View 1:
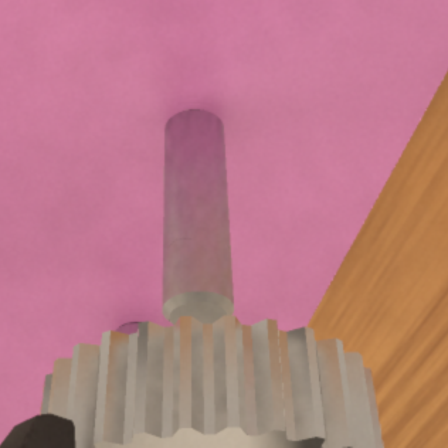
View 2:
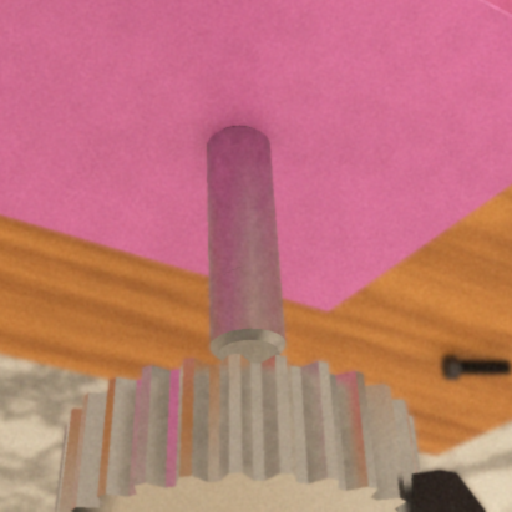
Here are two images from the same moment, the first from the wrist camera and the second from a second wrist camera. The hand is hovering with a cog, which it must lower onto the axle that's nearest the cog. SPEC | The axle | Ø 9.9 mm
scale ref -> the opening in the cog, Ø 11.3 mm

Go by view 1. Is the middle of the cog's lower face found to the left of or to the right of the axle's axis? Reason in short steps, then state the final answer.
Leading end at [208, 393], axle at [198, 316]
Gap along the axis ≈ 9.9 mm
Pushed straight on, it lands at [206, 321]
Its miss has a component of 8.1 px to the right
Scale that way ≈ 7.32 px/mm
Offset = 8.1 / 7.32 = 1.1 mm
Answer: Right

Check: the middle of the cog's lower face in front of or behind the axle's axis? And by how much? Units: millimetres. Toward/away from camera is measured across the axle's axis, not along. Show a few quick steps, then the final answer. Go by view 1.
View 1: leading end at [208, 393], axle at [198, 316]
View 2: leading end at [239, 435], axle at [248, 353]
Let g be the gap along the axis, d the offset away from view 1's camera, and s the offset to the right in view 1
s ≈ 1.1 mm
In view 1 it looks 9.2 mm out along the axis: 0.88 g + 0.48 d = 9.2
In view 2 it looks -1.5 mm across the axis (right is positive): -0.92 d - 0.4 s = -1.5
Solving: g = 9.8 mm, d = 1.2 mm
Answer: Behind, 1.2 mm

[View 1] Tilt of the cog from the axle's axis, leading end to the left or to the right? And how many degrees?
Right, 1°

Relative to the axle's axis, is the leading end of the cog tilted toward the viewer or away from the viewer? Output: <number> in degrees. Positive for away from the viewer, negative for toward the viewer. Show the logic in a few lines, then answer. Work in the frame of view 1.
If it were straight, the cog would be seen about 66° from end-on
It's seen about 68° from end-on
Its rear end leans 68 - 66 = 2° away from the viewer, so its leading end points toward the viewer
Answer: -2
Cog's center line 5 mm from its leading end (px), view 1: [209, 434]
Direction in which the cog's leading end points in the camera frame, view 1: [-0.02, -0.69, 0.72]
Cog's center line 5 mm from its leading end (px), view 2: [240, 478]
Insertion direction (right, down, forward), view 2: [-0.04, -0.71, 0.71]
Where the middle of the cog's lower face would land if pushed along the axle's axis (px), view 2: [236, 356]

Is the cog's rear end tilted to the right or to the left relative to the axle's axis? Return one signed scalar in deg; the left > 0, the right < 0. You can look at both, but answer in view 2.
1
